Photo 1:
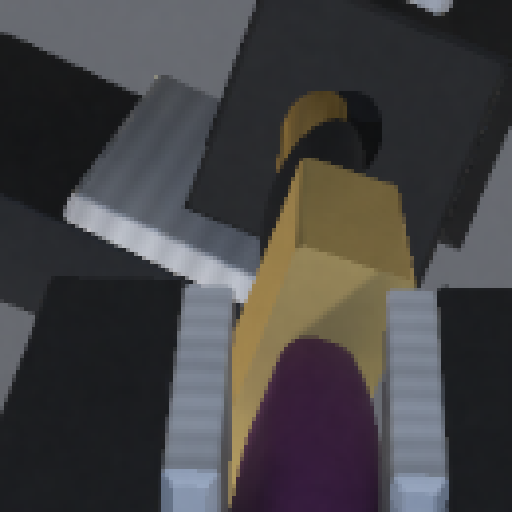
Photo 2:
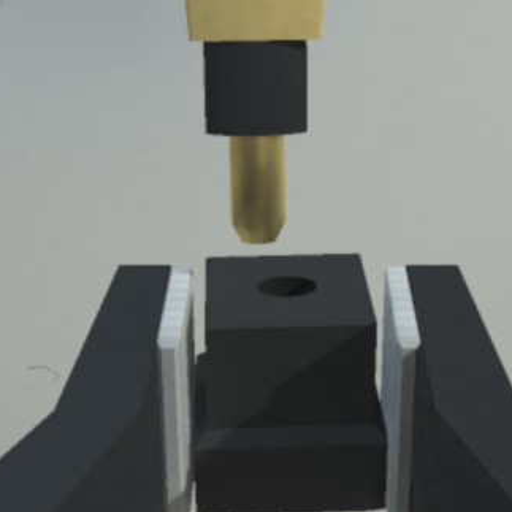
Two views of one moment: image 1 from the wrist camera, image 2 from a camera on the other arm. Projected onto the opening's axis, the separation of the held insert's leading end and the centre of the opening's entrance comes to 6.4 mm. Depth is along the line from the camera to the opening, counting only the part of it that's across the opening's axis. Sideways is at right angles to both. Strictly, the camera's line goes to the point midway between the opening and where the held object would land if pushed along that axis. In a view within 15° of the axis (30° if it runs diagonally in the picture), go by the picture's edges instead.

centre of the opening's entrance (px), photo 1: [343, 137]
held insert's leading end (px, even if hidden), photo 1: [314, 118]
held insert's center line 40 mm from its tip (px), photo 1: [305, 452]
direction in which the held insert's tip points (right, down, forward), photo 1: [0.00, -0.37, 0.93]
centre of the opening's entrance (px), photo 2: [287, 286]
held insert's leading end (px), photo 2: [258, 241]
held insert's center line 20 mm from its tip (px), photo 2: [255, 50]
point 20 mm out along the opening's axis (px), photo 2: [287, 112]
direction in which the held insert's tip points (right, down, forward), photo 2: [0.01, 0.98, 0.20]
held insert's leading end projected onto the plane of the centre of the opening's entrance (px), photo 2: [259, 294]
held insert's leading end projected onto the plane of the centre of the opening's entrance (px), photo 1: [334, 84]

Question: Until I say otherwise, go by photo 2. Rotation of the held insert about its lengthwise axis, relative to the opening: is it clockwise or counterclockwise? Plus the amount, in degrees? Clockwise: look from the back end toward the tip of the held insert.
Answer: 0°

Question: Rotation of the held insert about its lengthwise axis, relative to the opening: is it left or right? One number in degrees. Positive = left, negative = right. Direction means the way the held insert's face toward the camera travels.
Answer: 0

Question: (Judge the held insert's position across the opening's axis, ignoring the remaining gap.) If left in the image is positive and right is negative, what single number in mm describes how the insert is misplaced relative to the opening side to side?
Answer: +3 mm

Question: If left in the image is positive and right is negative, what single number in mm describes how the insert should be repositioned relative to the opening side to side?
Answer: -3 mm

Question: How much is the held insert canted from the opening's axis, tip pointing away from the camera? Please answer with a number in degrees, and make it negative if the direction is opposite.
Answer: -11

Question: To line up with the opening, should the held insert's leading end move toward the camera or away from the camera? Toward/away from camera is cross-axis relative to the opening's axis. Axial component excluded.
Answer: away

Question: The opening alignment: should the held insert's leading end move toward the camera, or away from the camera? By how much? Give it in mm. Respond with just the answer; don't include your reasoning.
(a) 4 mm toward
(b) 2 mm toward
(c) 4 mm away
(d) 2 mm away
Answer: d
